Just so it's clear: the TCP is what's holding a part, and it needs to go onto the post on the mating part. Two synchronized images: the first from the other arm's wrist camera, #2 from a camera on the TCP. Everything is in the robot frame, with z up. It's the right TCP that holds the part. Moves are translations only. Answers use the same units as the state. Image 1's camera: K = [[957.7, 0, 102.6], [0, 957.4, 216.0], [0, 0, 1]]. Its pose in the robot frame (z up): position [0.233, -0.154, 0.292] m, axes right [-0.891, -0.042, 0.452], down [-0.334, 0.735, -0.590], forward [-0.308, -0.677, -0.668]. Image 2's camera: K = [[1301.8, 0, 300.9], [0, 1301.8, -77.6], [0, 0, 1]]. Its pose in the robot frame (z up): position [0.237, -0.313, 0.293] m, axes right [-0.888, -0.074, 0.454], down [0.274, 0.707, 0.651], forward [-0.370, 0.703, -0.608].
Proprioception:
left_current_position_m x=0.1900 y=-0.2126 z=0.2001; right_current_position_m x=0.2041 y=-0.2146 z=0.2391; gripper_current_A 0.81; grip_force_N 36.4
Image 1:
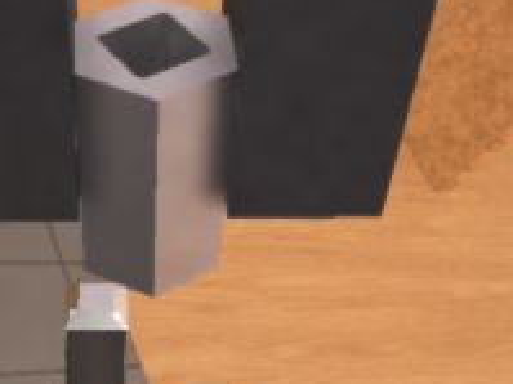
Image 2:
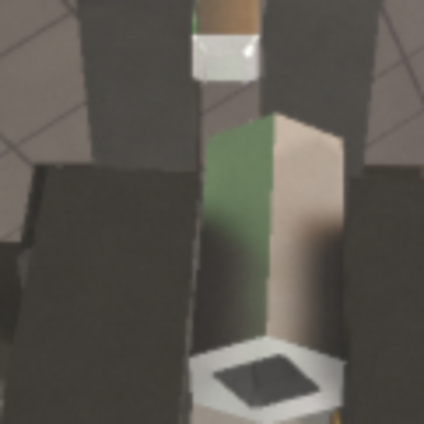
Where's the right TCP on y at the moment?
-0.2146 m

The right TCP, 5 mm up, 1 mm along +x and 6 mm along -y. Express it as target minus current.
x=0.0010 y=-0.0060 z=0.0050
